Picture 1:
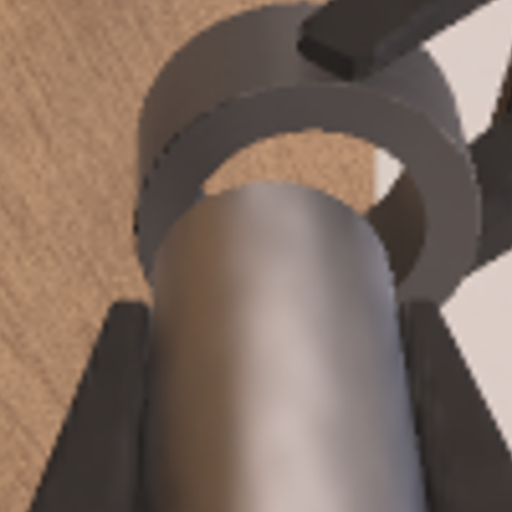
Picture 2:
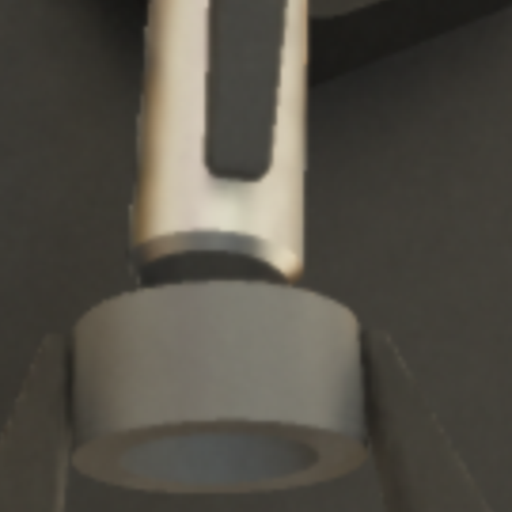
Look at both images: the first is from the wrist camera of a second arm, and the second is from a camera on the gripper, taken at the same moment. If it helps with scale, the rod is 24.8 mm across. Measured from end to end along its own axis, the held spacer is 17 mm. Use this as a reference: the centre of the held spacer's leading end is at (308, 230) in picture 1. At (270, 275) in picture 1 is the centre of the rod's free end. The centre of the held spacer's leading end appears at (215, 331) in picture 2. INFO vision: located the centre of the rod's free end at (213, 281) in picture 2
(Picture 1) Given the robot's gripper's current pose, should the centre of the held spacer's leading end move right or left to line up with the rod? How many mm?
4 mm left
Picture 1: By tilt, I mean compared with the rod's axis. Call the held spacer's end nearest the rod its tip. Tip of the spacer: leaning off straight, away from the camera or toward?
Away
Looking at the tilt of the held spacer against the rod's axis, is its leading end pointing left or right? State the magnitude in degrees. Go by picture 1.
1° right
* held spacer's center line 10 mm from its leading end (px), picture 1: (302, 178)
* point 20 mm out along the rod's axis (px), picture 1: (265, 179)
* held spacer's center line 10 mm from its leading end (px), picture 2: (217, 404)
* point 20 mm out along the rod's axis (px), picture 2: (206, 418)
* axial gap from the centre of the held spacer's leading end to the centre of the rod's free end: 9 mm
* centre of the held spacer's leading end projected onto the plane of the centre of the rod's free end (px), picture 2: (218, 268)
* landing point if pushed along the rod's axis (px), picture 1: (312, 277)
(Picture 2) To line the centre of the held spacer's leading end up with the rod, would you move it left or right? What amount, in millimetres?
1 mm left
